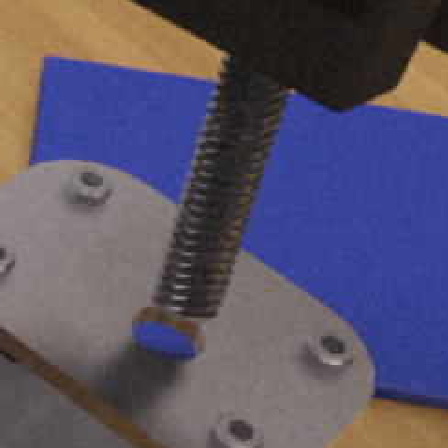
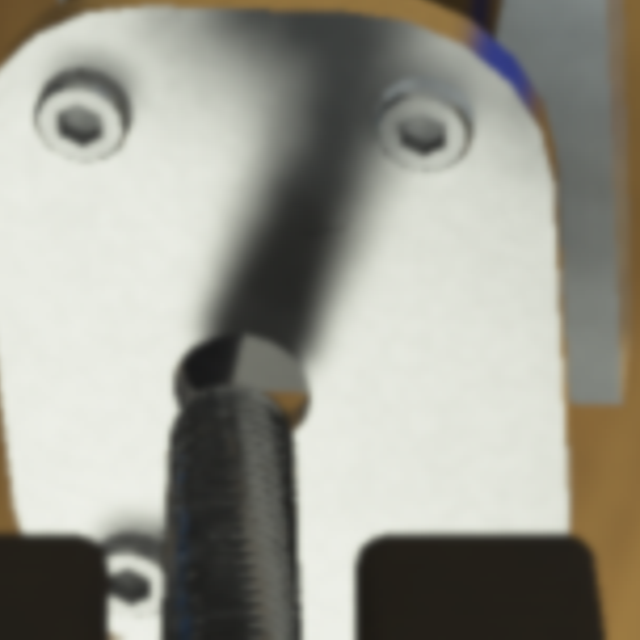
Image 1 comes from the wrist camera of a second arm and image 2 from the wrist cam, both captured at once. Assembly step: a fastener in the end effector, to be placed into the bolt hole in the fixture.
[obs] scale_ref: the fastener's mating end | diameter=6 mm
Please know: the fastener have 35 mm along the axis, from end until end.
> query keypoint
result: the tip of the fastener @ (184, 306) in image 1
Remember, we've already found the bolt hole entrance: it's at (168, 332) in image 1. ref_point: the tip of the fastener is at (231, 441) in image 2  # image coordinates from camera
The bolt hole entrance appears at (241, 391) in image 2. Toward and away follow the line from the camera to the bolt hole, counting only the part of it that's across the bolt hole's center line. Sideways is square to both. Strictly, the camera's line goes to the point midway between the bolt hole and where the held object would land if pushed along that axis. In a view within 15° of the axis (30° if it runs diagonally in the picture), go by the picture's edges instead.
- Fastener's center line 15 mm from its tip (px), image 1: (233, 147)
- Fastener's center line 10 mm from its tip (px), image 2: (231, 547)
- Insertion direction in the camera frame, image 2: [0.15, -0.44, 0.89]
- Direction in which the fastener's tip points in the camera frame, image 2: [0.00, -0.23, 0.97]
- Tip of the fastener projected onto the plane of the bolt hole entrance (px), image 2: (242, 393)
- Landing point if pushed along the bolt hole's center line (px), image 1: (169, 333)
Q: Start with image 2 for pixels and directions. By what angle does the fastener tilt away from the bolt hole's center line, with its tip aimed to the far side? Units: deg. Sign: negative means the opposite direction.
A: +14.4
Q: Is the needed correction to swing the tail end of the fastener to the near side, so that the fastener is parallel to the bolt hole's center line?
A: No
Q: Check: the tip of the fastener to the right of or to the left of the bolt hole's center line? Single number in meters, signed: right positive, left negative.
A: +0.0001
